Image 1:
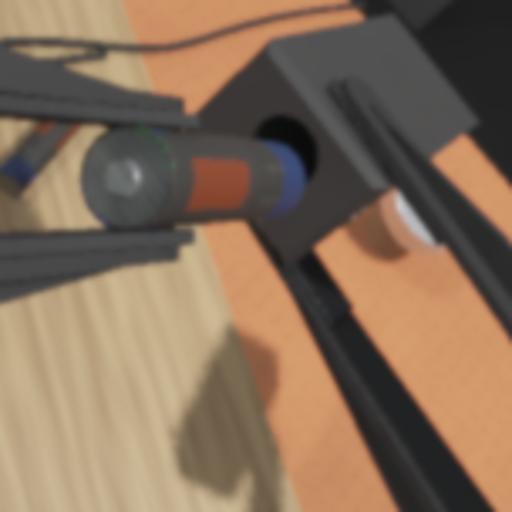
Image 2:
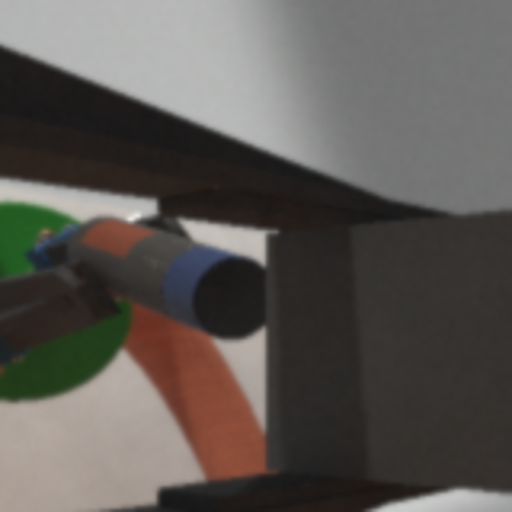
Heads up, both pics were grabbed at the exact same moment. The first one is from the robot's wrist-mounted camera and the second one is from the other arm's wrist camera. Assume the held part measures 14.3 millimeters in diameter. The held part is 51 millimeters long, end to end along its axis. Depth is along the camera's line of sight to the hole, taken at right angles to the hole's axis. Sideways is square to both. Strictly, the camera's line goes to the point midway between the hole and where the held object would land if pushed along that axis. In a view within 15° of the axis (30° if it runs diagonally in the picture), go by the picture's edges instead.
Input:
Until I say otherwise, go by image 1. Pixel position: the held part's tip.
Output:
(269, 180)

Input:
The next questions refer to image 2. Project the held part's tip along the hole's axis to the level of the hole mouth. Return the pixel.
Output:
(337, 294)

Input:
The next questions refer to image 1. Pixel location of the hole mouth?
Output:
(283, 152)

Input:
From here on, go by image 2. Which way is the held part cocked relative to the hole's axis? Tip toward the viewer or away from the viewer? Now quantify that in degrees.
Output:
9° toward

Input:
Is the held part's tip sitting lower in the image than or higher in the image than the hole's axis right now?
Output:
Higher

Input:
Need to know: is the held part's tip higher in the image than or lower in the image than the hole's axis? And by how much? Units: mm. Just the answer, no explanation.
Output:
7 mm higher

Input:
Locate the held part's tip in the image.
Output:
(237, 299)

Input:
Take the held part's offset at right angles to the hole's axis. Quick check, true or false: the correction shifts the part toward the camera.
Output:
False

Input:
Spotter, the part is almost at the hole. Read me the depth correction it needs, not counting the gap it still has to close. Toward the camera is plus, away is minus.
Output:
-5 mm

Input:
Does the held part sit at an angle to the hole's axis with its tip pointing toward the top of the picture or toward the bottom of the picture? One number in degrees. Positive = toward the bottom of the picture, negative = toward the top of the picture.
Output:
13

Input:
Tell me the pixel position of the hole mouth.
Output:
(363, 338)

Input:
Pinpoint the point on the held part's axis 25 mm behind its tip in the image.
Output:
(165, 273)

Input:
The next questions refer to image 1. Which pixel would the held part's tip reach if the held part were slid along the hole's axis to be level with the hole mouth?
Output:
(319, 154)

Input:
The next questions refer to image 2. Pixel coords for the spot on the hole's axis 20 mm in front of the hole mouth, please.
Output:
(275, 339)

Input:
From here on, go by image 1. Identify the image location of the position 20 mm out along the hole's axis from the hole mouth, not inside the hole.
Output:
(237, 174)
